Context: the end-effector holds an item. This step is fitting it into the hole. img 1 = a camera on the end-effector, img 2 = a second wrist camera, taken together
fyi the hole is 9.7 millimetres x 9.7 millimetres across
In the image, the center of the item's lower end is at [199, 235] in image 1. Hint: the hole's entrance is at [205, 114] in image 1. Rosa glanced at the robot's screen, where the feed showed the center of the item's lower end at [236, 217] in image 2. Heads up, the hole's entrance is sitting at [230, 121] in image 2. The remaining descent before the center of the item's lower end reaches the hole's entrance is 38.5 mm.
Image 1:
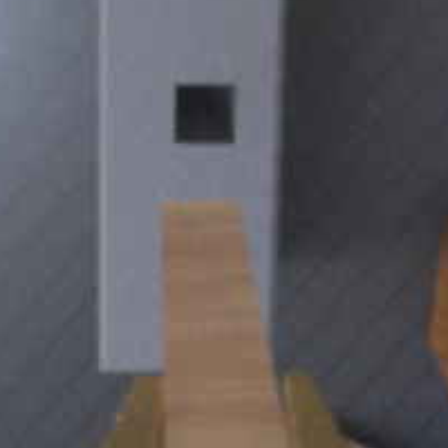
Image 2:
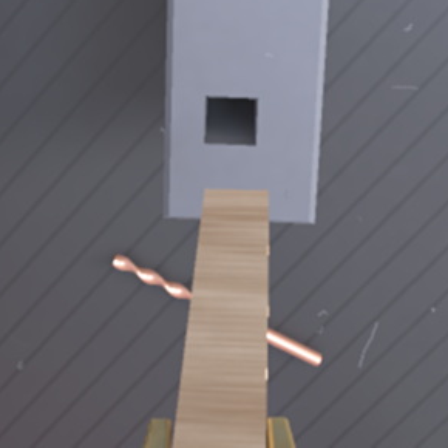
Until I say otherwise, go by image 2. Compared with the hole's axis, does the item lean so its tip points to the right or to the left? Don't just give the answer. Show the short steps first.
Tip at [236, 217]
30 mm back along its center line: [227, 357]
If it were straight, that would be at [235, 362]
The difference has a component of 7.6 px to the left
At about 8.39 px/mm, that's 7.6 / 8.39 = 0.9 mm
Its tail end leans asin(0.9 / 30) = 2° that way, so its tip points to the right
So: right
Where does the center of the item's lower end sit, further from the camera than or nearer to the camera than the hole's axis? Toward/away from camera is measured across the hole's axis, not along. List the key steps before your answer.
Image 2: tip at [236, 217], hole at [230, 121]
Image 1: tip at [199, 235], hole at [205, 114]
Let g be the gap along the axis, d the offset away from image 2's camera, and s the offset to the right in image 2
s ≈ 1.3 mm
In image 2 it looks 13.7 mm out along the axis: 0.48 g + 0.88 d - 0.01 s = 13.7
In image 1 it looks 14.9 mm out along the axis: 0.26 g - 0.96 d - 0.06 s = 14.9
Solving: g = 38.2 mm, d = -5.3 mm
So: nearer
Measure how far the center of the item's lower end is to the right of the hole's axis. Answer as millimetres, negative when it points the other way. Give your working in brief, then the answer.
Tip at [236, 217], hole at [230, 121]
Gap along the axis ≈ 38.5 mm
Pushed straight in, it lands at [238, 95]
Its miss has a component of 7.0 px to the right
Scale that way ≈ 5.45 px/mm
Offset = 7.0 / 5.45 = 1.3 mm
So: 1.3
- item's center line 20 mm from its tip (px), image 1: [207, 309]
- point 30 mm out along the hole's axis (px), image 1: [208, 173]
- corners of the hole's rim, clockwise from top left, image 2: [205, 96], [258, 98], [256, 145], [203, 143]
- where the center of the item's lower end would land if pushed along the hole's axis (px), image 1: [196, 146]
